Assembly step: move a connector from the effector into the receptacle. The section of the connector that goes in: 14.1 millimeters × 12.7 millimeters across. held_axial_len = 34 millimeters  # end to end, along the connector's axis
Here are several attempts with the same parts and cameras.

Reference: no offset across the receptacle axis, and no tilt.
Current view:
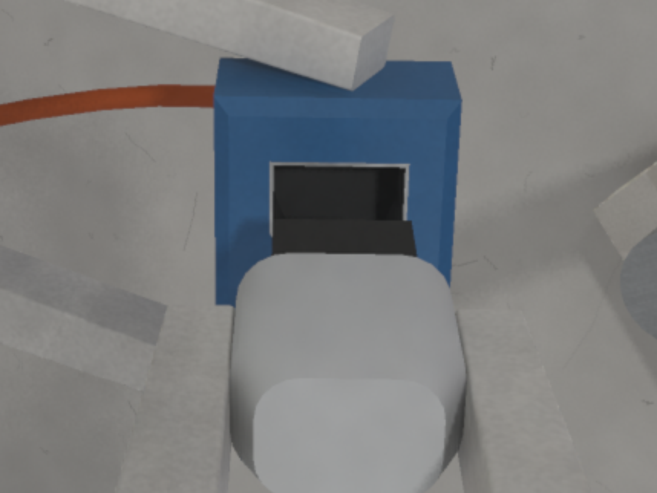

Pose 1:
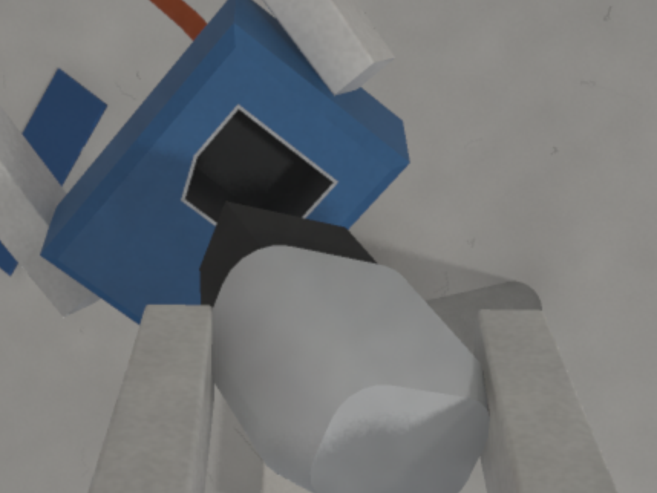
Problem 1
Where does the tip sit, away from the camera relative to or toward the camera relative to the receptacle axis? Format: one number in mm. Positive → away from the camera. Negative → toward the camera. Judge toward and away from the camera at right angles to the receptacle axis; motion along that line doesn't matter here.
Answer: -3
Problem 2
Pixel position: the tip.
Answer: [263, 267]
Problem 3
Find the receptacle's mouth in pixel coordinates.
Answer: [251, 185]

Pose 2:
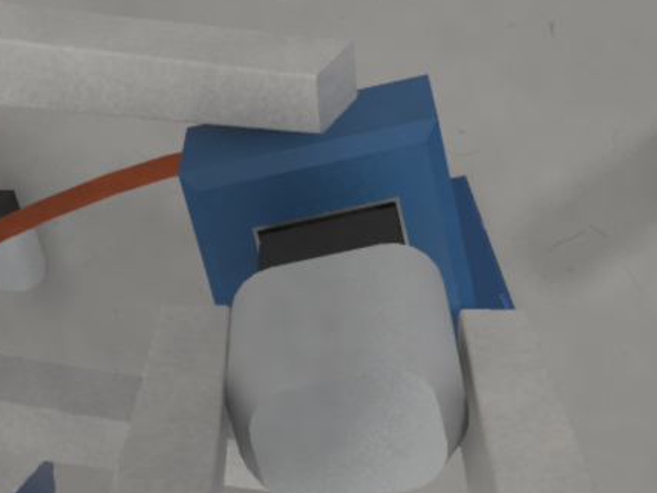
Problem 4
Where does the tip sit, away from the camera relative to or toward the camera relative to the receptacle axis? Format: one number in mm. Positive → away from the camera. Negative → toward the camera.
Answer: 0
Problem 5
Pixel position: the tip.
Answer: [340, 275]
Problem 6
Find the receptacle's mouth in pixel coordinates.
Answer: [339, 272]

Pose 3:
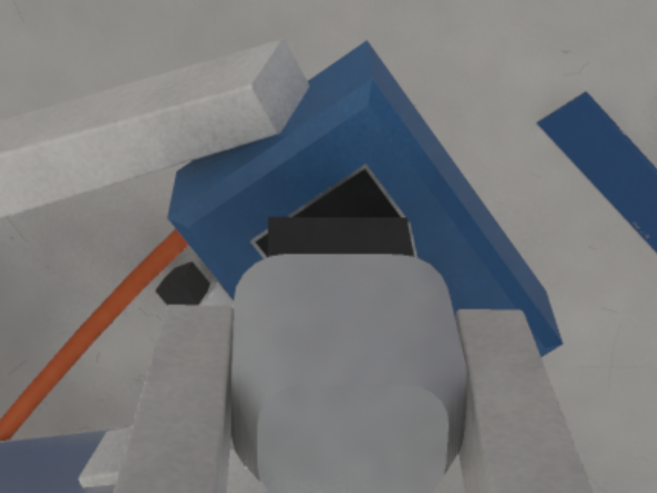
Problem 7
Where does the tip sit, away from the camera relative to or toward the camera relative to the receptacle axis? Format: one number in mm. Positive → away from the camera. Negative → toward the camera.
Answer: -2
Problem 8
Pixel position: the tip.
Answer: [335, 272]
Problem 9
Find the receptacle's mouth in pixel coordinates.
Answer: [344, 250]

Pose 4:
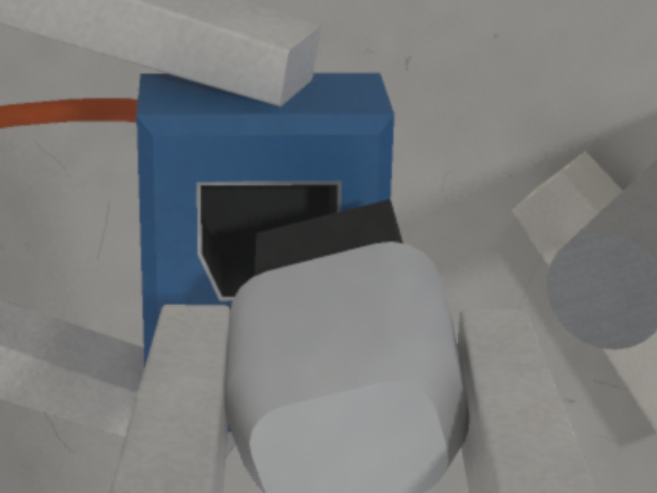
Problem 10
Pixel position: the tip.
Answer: [339, 268]
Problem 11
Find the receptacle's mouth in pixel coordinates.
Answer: [268, 241]

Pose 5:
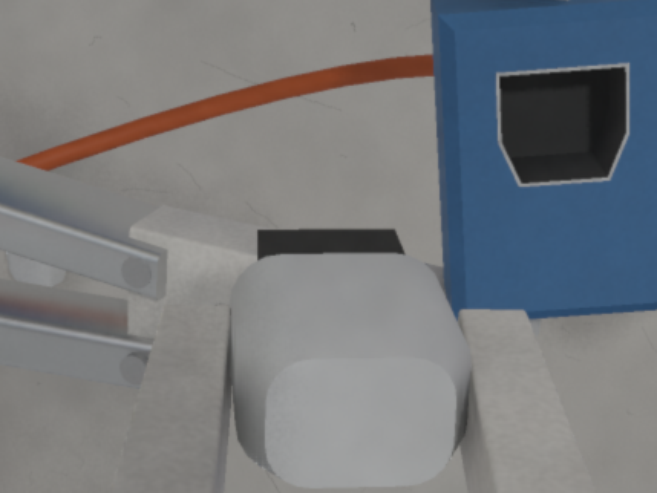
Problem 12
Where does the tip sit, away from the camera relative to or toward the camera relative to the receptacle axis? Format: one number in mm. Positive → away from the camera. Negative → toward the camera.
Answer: +2
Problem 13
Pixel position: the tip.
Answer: [324, 286]
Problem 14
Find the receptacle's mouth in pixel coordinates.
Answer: [563, 126]

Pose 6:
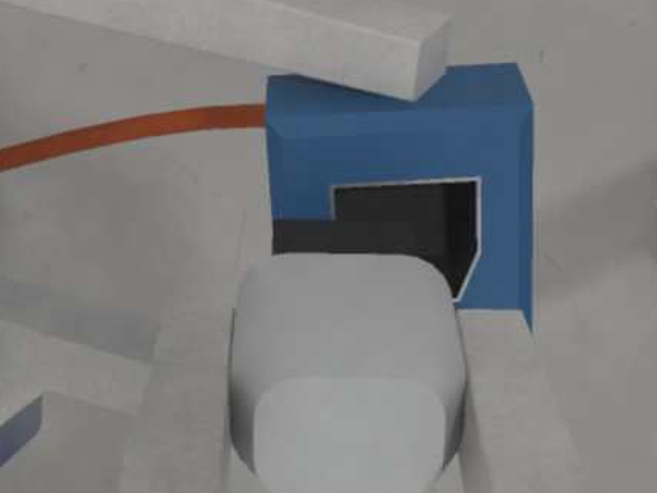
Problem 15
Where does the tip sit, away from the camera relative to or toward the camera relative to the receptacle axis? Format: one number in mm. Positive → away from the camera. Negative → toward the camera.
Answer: +2
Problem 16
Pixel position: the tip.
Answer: [340, 275]
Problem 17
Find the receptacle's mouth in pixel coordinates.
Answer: [406, 243]

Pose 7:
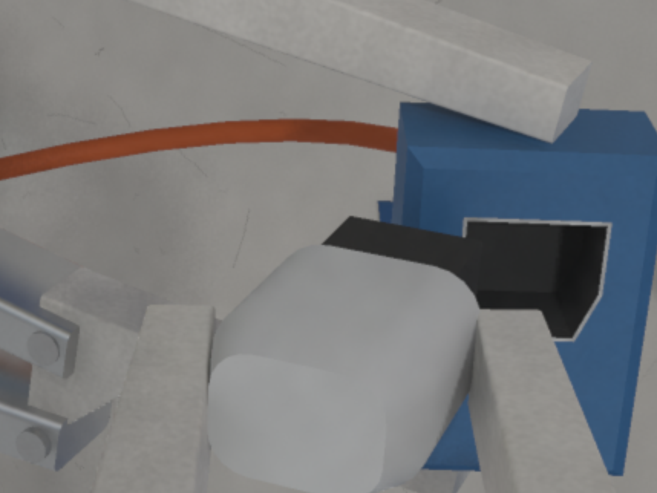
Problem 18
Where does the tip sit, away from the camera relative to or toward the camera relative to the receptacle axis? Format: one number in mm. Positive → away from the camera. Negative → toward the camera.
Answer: -4
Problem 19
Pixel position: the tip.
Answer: [410, 284]
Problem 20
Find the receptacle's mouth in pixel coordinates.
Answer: [531, 280]
